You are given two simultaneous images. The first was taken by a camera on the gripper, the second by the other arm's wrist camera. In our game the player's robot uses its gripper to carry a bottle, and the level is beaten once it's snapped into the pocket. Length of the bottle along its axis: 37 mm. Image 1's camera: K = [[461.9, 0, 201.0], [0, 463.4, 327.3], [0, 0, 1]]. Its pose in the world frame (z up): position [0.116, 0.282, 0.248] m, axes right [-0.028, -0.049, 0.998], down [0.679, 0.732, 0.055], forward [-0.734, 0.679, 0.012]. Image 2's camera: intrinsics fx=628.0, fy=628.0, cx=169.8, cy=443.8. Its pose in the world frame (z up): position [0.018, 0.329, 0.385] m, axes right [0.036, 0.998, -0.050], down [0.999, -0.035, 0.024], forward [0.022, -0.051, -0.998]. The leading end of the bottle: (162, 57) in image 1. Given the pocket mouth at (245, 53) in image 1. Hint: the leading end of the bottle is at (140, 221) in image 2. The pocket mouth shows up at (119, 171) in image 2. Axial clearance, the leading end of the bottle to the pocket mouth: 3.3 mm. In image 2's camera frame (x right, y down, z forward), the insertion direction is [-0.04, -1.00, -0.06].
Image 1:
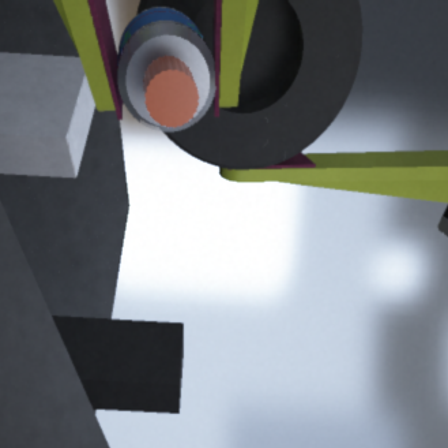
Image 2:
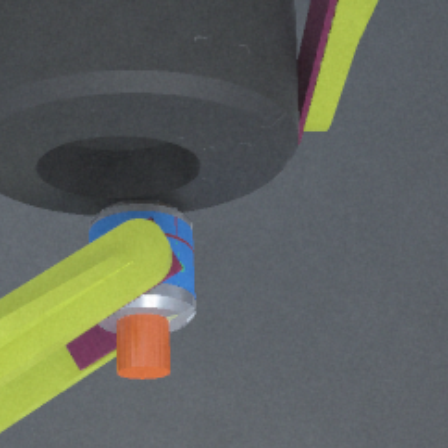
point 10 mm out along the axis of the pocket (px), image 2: (121, 222)

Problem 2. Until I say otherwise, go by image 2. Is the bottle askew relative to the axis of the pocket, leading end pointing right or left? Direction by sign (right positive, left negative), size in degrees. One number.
+1
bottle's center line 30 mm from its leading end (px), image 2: (143, 344)

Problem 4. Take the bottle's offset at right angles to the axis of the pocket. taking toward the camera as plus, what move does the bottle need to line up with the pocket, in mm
+23.2 mm

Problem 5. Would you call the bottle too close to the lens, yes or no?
No
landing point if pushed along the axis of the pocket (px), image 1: (163, 54)

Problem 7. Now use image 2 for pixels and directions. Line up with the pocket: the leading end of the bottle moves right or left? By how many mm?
left, 4.1 mm

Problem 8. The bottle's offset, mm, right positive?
4.1 mm
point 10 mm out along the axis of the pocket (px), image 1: (245, 62)

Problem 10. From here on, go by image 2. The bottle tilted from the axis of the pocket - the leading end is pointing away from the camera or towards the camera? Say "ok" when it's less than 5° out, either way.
away

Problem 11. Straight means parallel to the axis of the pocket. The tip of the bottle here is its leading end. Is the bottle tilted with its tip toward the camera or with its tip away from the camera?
It's tilted 11° with its tip away from the camera.
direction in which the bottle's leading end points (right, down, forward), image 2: [-0.03, -0.99, 0.13]
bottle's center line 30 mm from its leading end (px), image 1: (170, 90)
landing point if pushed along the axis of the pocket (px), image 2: (139, 207)

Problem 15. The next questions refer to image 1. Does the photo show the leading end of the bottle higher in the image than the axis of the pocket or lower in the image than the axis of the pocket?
lower
